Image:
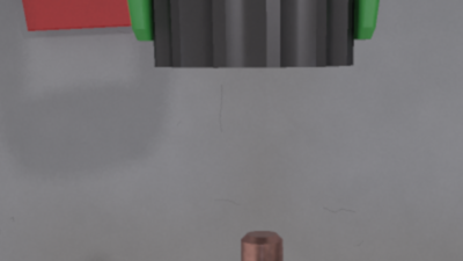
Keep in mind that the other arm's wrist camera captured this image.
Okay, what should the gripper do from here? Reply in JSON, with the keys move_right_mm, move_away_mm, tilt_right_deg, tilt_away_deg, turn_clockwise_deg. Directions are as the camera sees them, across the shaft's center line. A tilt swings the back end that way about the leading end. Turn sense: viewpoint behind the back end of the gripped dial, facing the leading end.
{"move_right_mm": 1.1, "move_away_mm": 3.6, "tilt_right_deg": 0, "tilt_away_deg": 0, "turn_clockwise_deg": 0}
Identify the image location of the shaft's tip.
(261, 233)
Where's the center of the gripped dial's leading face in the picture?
(254, 66)
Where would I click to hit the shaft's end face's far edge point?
(261, 230)
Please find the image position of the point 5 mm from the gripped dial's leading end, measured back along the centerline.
(253, 34)
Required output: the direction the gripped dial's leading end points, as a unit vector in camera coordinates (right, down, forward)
[0.01, 0.95, 0.30]
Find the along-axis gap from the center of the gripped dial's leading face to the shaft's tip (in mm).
29.7 mm
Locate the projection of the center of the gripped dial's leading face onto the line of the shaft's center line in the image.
(260, 65)
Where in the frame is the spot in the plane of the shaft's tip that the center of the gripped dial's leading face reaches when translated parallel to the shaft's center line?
(256, 238)
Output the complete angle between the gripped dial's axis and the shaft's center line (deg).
0°
